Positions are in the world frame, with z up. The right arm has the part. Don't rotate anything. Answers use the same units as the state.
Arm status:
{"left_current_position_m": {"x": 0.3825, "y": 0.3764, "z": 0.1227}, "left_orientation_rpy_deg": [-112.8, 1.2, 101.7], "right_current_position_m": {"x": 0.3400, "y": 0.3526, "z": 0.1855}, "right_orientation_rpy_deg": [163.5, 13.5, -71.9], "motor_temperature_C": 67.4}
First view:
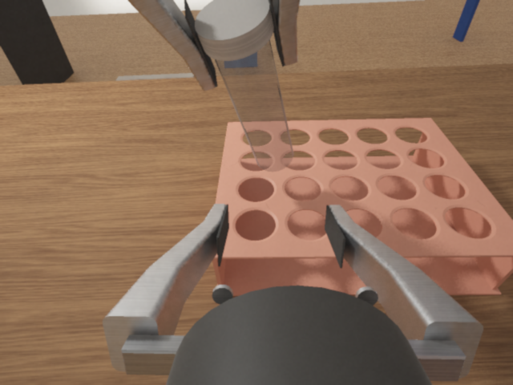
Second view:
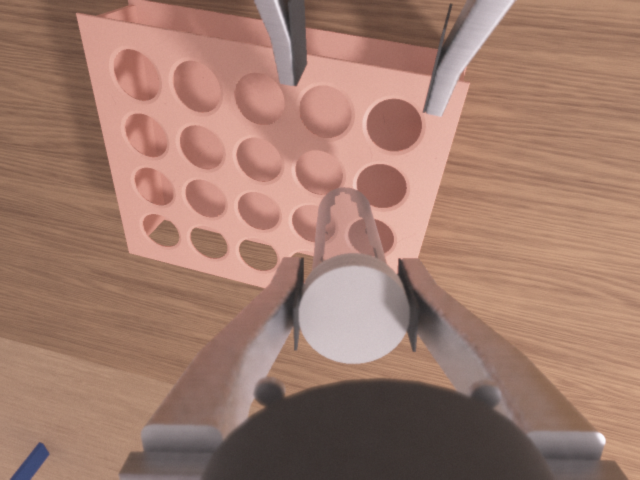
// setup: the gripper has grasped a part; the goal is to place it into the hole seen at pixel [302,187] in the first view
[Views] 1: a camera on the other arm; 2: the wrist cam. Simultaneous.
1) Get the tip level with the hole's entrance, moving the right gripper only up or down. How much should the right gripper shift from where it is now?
{"x": 0.0000, "y": 0.0000, "z": -0.0305}
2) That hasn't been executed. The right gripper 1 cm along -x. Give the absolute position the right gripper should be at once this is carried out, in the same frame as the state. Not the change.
{"x": 0.3300, "y": 0.3526, "z": 0.1855}
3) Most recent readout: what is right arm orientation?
[163.5, 13.5, -71.9]
